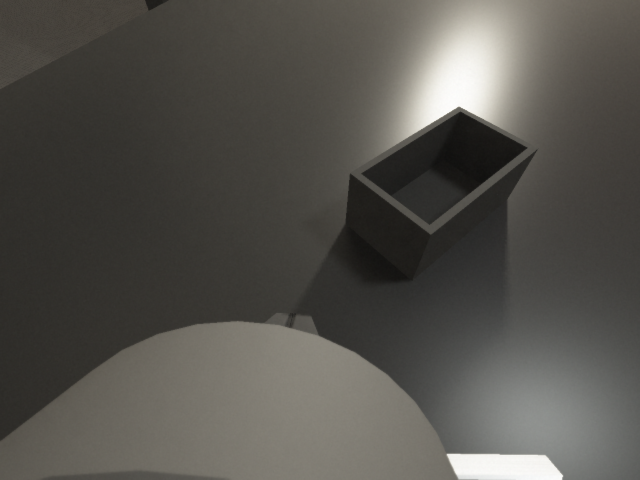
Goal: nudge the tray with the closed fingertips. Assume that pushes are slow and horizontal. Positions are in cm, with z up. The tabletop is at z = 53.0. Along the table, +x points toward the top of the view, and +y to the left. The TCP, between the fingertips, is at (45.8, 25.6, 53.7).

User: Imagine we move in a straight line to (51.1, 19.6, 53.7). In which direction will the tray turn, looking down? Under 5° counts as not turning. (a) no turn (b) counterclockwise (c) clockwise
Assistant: a

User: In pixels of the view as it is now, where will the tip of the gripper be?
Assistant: (401, 231)

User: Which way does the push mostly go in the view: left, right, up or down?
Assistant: right

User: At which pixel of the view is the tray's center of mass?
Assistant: (435, 192)

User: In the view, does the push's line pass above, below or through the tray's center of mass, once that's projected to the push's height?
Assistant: Through it

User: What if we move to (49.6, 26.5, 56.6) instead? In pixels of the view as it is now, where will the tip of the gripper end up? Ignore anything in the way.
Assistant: (275, 218)
